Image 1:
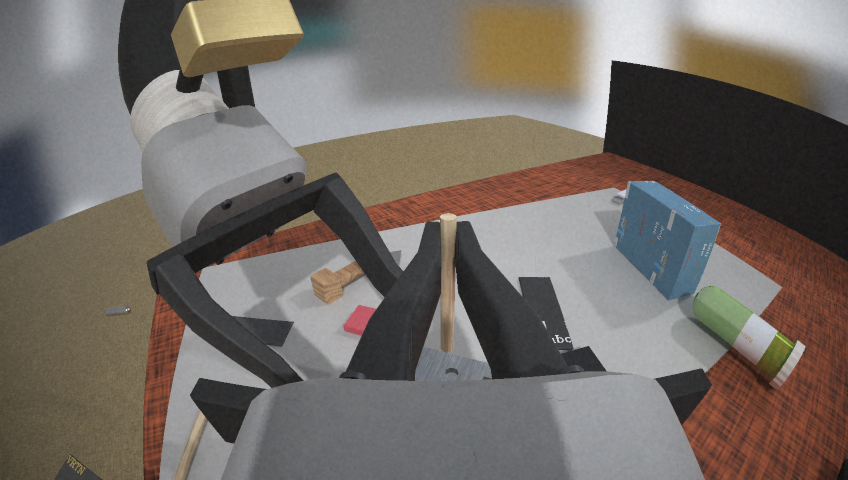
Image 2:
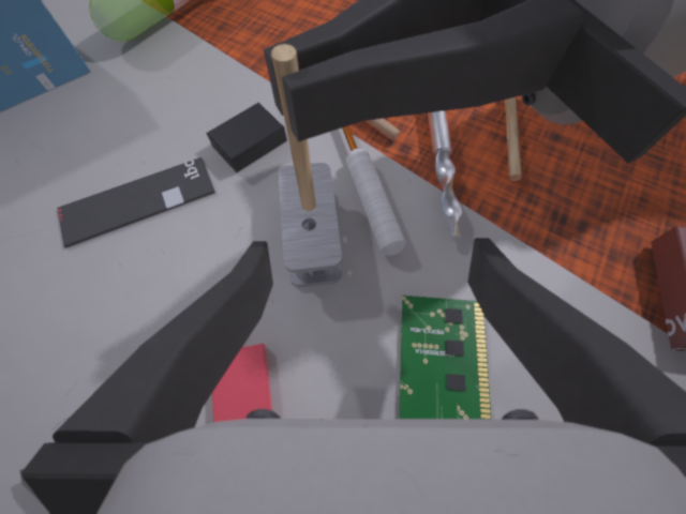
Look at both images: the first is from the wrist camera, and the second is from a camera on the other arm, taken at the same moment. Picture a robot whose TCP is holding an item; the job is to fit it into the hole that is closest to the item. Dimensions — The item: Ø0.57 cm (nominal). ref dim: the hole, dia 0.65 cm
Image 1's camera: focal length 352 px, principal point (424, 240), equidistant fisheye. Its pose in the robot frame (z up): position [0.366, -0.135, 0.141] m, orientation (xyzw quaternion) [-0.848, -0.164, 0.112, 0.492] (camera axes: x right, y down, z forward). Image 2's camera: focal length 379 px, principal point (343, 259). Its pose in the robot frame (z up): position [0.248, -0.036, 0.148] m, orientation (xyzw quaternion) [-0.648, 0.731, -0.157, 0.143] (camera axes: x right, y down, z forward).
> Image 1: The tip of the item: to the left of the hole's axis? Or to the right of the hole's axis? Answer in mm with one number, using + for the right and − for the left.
-2.6
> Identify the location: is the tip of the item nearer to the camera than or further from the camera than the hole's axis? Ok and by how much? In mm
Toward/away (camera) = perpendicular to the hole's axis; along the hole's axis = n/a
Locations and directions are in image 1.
0.6 mm nearer
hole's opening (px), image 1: (451, 372)
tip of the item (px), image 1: (446, 348)
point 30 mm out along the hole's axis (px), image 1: (453, 329)
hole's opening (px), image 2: (309, 224)
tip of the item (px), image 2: (308, 205)
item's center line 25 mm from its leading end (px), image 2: (301, 163)
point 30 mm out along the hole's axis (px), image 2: (301, 183)
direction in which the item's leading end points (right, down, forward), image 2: [0.01, 0.42, 0.91]
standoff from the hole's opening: 18.6 mm
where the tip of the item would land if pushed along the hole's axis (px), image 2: (312, 228)
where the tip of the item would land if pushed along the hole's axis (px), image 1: (446, 373)
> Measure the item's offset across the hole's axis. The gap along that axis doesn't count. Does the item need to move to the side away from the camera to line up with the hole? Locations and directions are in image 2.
Yes
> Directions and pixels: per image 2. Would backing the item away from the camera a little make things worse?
No
